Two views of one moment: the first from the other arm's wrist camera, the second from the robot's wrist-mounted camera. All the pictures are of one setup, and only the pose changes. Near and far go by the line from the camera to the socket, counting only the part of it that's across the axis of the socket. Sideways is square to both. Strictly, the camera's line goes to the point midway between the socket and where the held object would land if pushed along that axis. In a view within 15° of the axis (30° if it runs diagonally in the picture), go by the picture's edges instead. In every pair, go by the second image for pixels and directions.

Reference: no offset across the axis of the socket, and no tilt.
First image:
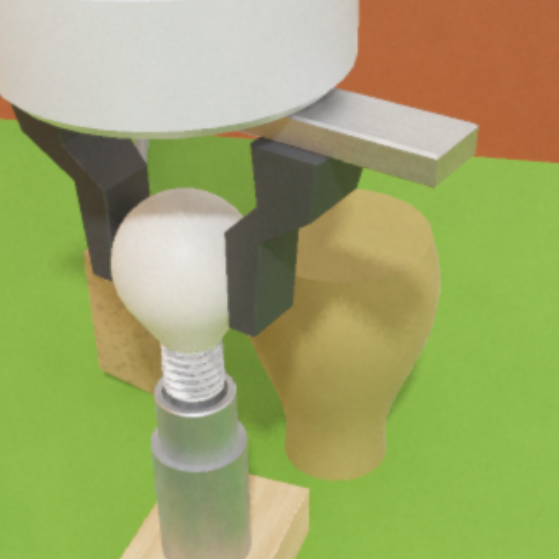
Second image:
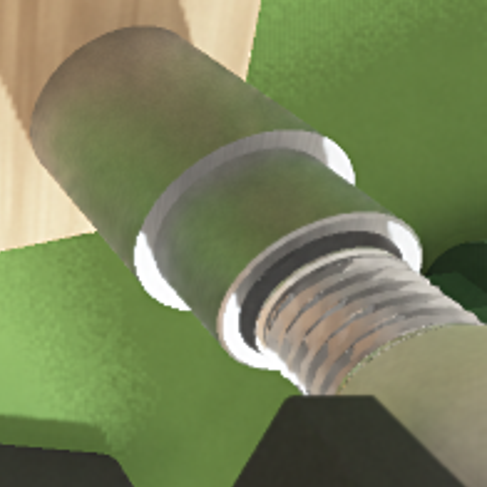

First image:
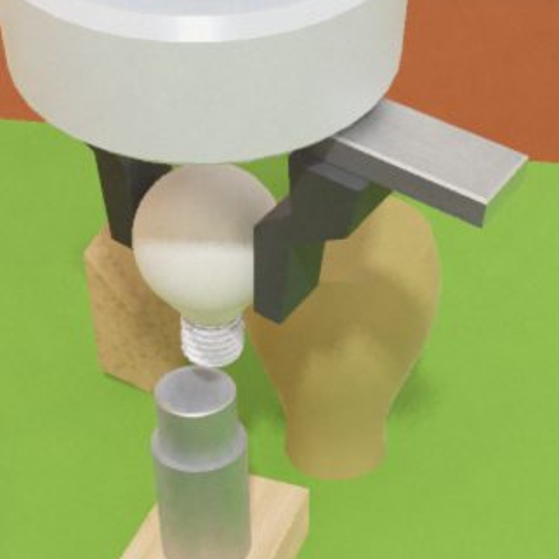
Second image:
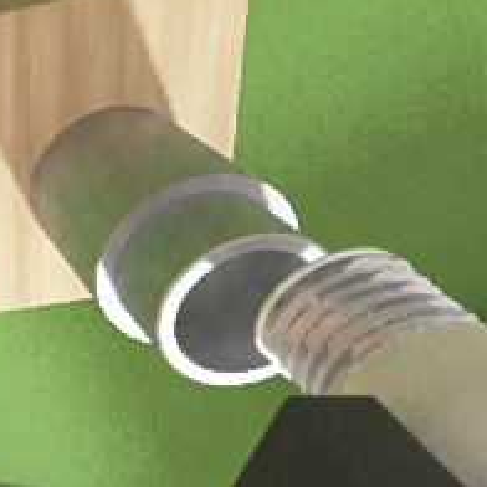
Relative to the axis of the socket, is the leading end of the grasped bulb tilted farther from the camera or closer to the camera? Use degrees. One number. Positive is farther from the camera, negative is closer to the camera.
-11.3
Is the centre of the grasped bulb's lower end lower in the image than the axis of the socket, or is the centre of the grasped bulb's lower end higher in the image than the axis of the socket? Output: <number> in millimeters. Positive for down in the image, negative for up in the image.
-5

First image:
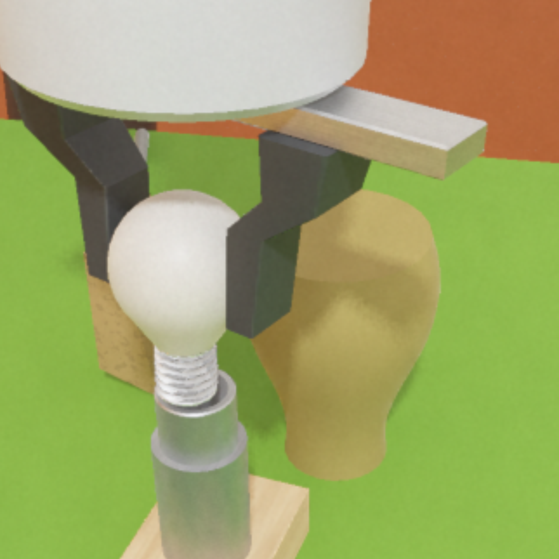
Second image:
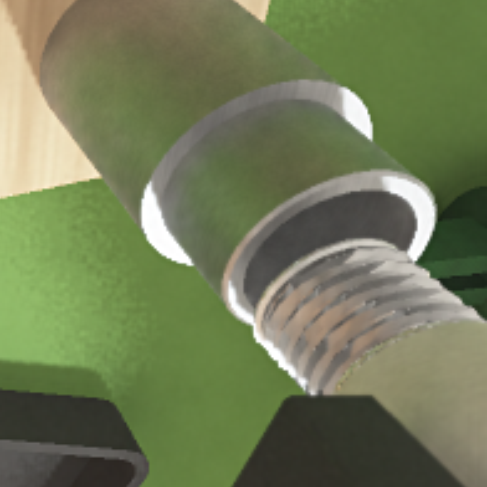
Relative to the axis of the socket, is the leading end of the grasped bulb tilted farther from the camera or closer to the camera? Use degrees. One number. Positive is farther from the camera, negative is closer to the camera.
0.0
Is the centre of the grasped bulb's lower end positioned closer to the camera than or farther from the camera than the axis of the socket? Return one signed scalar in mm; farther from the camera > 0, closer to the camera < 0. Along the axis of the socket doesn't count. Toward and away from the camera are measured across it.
+2
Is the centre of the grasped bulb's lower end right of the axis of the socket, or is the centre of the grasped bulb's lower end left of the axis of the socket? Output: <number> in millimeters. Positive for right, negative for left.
-2

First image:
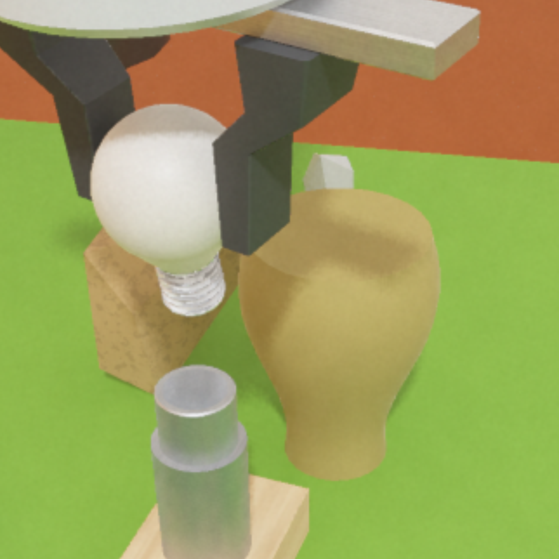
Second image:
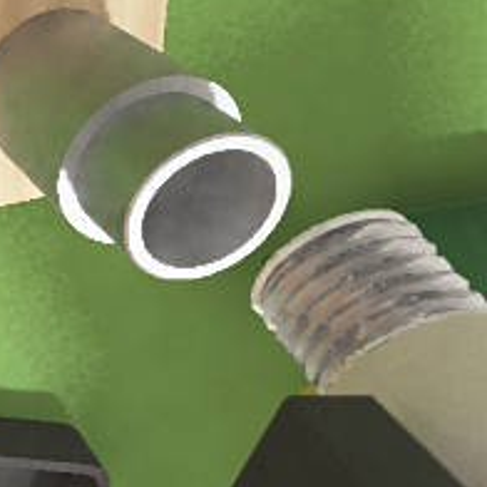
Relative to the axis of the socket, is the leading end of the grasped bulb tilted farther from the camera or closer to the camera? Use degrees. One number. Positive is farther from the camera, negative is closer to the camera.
-12.3
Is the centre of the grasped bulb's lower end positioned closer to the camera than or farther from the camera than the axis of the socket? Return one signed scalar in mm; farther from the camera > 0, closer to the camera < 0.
-4
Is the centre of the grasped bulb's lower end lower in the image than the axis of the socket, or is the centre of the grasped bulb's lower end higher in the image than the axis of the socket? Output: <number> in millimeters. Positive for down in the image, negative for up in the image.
-3

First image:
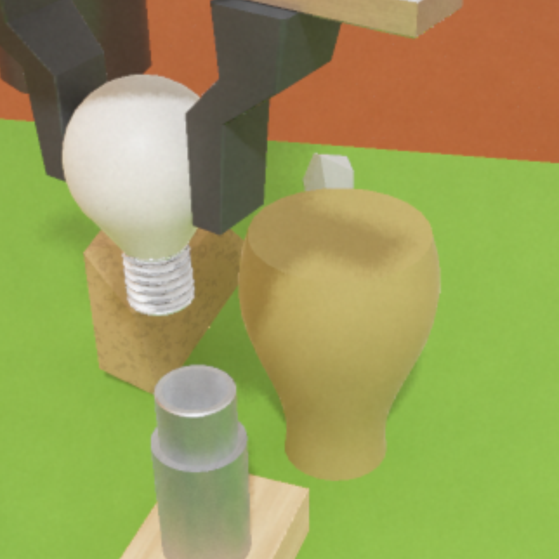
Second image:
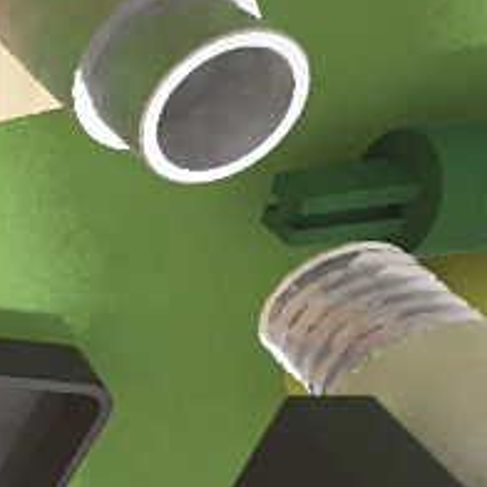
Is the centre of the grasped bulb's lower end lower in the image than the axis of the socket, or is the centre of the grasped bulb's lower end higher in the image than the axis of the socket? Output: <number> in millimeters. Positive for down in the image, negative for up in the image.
+7

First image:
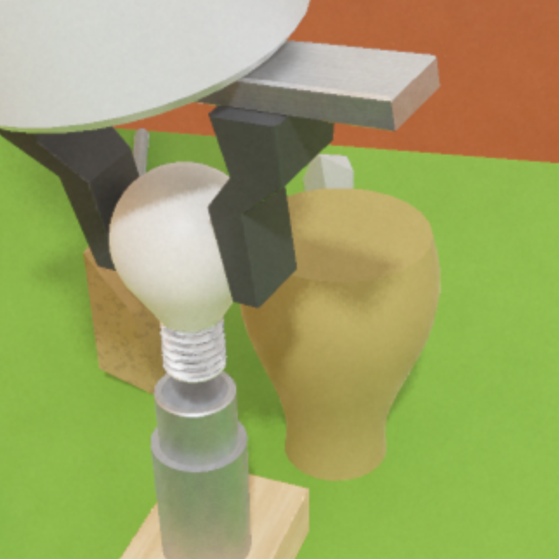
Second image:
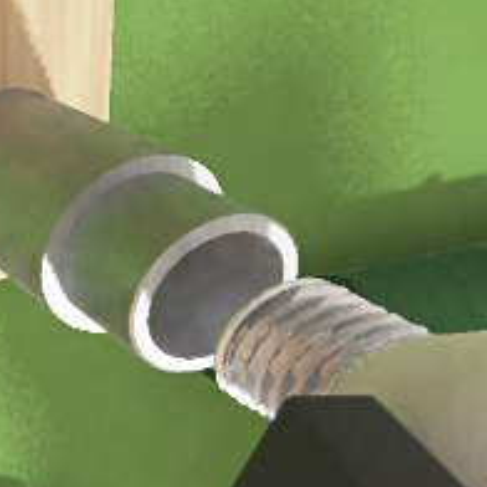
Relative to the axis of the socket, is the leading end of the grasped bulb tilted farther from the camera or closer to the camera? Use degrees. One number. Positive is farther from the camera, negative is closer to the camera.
+0.3
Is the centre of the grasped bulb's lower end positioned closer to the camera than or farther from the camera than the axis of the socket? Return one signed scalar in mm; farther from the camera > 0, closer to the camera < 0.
+2
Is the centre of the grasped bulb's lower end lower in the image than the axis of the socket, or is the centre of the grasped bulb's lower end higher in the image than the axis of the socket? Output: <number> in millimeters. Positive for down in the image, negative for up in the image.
0
